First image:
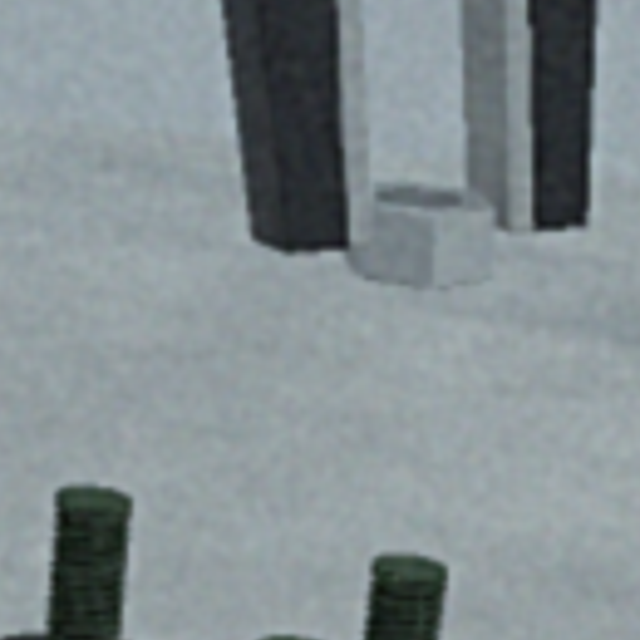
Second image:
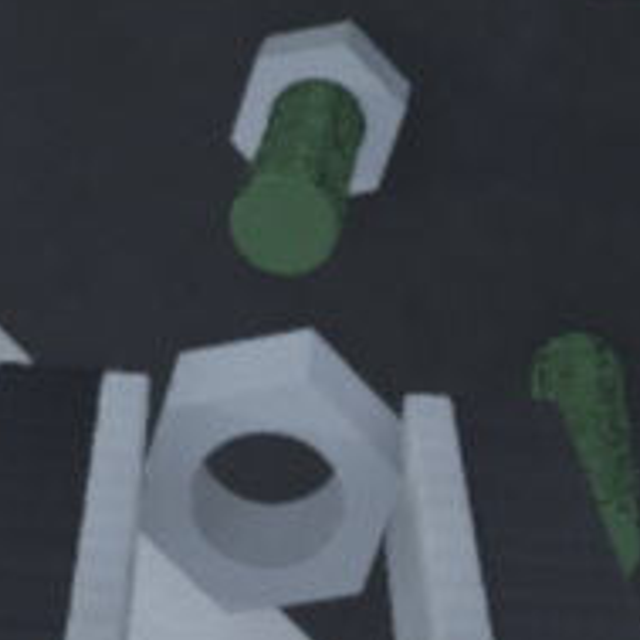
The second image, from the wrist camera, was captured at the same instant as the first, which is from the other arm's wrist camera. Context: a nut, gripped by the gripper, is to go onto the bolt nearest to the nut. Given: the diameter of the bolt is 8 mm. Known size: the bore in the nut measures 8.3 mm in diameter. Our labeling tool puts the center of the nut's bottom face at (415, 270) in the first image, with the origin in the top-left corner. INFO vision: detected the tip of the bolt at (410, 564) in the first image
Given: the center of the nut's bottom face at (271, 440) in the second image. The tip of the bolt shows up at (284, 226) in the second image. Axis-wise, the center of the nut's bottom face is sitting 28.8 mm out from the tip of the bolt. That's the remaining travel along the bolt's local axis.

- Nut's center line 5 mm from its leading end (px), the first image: (418, 217)
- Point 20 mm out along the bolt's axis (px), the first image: (435, 365)
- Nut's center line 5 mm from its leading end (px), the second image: (267, 484)
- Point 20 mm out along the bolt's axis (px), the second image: (243, 351)
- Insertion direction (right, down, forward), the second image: [0.18, -0.37, 0.91]
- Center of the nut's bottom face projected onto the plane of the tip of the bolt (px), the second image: (323, 242)
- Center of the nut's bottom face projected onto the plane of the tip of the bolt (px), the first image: (380, 562)
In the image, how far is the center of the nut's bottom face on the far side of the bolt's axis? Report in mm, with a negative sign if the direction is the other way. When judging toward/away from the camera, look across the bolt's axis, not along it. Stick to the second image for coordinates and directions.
0.3
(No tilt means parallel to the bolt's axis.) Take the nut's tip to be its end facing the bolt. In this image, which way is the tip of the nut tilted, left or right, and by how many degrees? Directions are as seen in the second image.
Left, 5 degrees
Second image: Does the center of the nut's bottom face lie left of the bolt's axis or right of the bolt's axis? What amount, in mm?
Right, 3.0 mm
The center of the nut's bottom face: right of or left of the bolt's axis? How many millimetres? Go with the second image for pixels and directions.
Right, 3.0 mm
